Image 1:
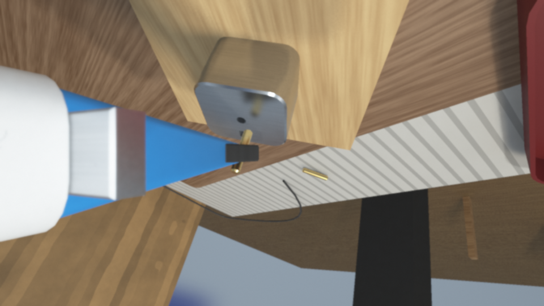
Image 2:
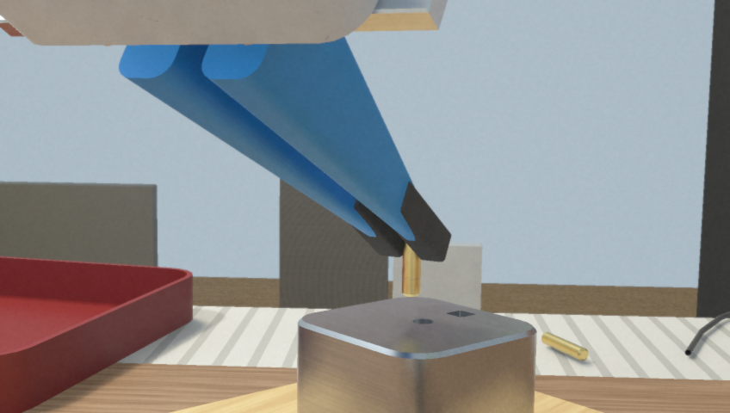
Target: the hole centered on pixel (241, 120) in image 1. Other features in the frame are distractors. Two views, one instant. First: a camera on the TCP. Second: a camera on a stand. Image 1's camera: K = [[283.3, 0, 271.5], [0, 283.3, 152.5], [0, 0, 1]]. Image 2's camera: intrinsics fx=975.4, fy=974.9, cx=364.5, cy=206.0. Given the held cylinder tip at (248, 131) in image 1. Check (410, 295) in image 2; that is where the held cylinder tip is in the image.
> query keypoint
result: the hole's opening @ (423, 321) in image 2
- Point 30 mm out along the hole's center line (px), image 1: (226, 161)
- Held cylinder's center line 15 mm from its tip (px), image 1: (241, 151)
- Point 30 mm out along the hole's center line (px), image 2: (425, 217)
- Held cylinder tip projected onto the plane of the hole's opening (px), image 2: (410, 316)
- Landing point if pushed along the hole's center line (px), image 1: (251, 123)
